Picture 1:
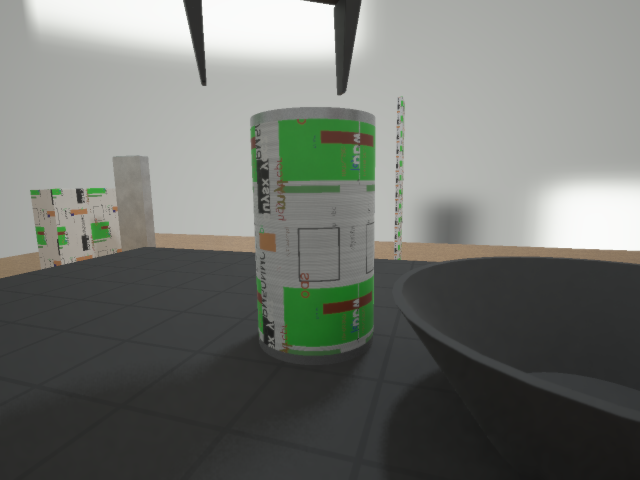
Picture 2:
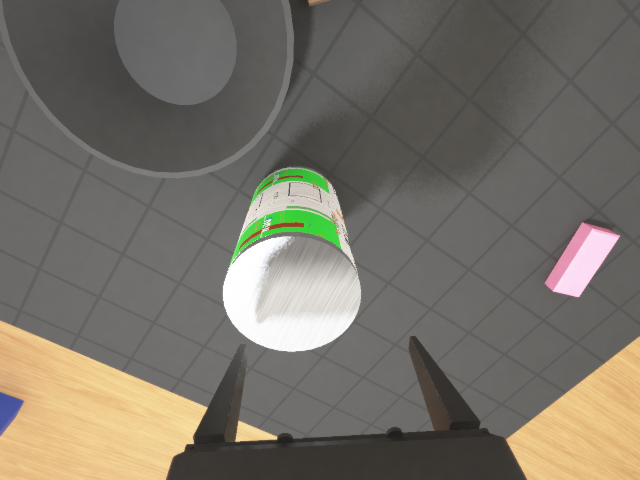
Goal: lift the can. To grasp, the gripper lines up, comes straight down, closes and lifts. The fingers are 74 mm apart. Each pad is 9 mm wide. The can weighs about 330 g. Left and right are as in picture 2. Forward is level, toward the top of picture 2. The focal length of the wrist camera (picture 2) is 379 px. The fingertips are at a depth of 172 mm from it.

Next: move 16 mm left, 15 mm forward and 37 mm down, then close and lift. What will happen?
It's held firmly, and lifts cleanly.

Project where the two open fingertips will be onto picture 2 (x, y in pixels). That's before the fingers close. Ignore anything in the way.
(222, 279) and (364, 273)

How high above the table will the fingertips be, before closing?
103 mm

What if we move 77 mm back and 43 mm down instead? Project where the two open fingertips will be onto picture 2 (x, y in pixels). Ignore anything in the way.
(265, 396) and (379, 390)

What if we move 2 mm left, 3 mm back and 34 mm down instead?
(252, 310) and (389, 304)

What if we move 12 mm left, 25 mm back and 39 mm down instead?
(238, 337) and (366, 331)

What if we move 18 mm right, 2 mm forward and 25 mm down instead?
(287, 311) and (430, 305)

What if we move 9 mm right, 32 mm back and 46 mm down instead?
(276, 338) and (399, 332)

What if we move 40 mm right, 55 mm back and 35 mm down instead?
(329, 377) and (450, 371)

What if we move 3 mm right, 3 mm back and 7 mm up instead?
(252, 365) and (418, 357)

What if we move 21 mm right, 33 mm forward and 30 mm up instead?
(289, 334) and (500, 324)
